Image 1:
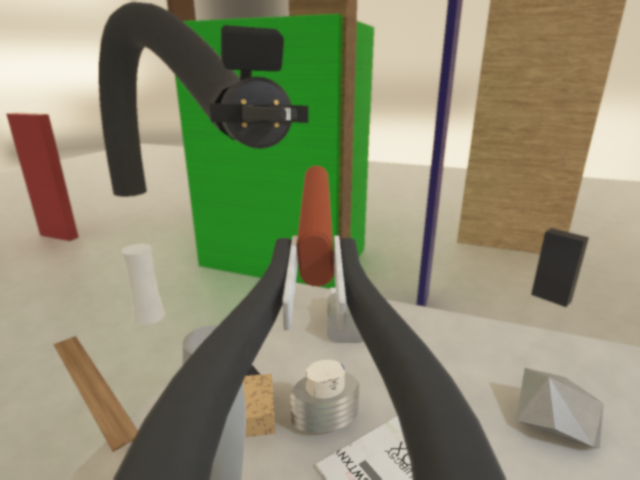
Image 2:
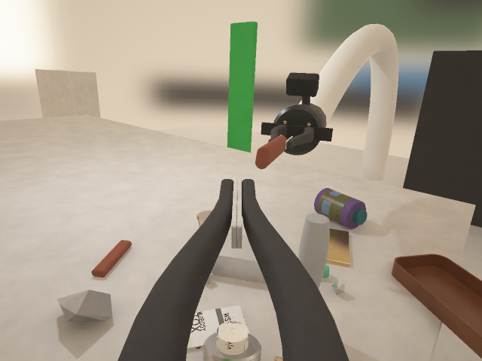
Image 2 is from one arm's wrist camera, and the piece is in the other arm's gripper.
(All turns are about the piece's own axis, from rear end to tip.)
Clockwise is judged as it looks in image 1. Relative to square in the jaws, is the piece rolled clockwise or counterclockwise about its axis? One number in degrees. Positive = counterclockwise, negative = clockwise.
4.9

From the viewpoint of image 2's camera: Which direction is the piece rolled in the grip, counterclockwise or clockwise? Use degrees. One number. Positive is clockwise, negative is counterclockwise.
4.9

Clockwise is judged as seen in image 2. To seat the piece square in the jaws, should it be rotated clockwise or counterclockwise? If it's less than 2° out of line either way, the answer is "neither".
Counterclockwise
